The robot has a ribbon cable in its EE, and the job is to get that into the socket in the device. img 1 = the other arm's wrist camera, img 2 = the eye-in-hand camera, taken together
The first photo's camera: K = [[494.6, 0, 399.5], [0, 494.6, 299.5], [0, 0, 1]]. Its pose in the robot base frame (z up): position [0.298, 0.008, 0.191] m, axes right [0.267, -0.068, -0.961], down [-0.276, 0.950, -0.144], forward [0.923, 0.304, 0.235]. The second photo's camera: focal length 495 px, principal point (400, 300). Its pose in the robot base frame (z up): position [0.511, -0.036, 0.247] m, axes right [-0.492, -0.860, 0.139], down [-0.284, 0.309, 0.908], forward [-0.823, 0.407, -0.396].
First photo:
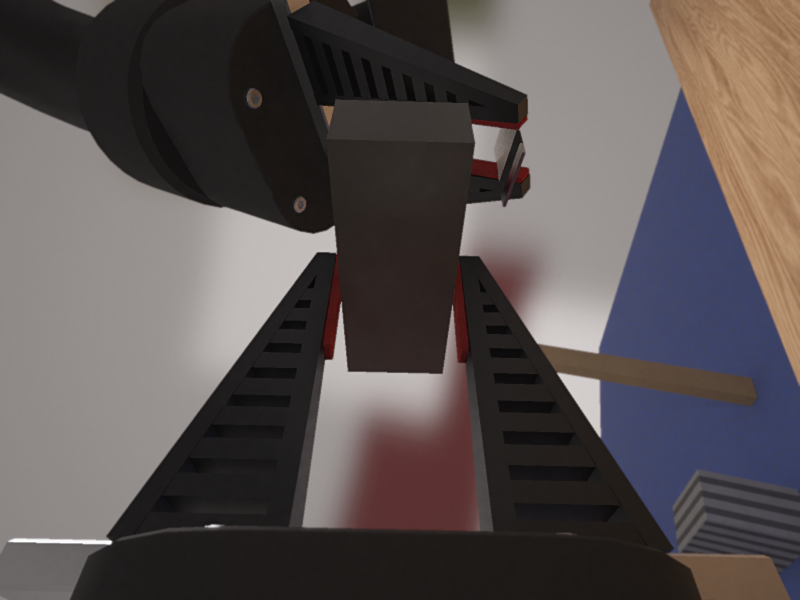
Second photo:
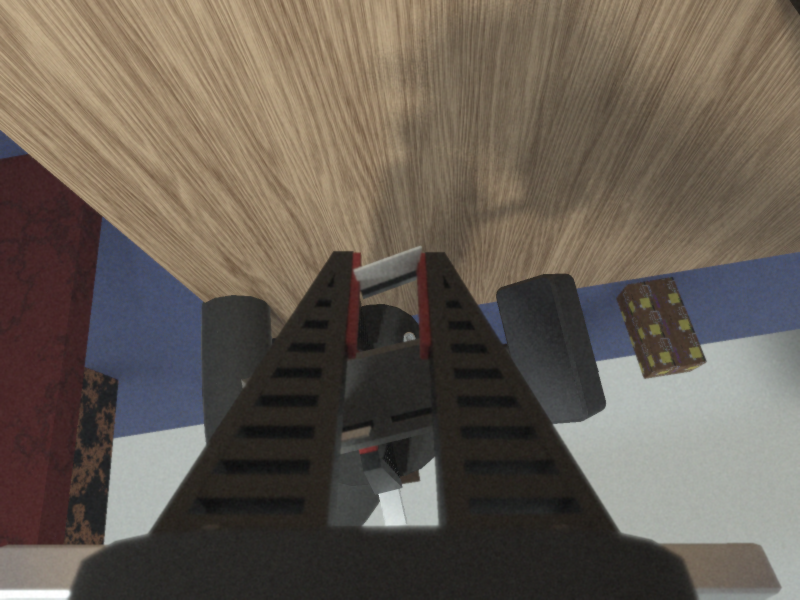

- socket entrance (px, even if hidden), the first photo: (368, 190)
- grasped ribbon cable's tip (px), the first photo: (513, 181)
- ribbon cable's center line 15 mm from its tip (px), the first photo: (506, 147)
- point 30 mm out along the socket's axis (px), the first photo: (375, 123)
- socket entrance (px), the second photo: (420, 412)
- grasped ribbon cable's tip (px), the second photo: (389, 288)
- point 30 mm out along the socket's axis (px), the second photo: (430, 424)
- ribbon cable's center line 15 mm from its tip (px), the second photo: (388, 273)
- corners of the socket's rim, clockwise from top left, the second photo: (390, 416), (448, 402), (449, 409), (392, 423)
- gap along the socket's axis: 6 mm
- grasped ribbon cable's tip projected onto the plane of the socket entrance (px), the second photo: (389, 292)
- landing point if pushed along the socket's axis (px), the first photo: (518, 197)

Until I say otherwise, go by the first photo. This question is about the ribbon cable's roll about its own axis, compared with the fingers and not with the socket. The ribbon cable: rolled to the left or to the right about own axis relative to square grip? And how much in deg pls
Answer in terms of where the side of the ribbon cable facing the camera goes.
20.8 deg right

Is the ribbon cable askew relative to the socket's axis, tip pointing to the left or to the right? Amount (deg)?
2.2 deg left

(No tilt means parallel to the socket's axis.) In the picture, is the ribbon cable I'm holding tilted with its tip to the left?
Yes

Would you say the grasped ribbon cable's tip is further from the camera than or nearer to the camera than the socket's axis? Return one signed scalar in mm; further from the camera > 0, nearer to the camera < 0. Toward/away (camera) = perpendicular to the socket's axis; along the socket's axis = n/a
6

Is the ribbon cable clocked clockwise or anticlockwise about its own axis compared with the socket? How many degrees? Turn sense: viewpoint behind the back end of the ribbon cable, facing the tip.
7.4 deg anticlockwise

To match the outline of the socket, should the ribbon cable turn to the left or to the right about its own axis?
left
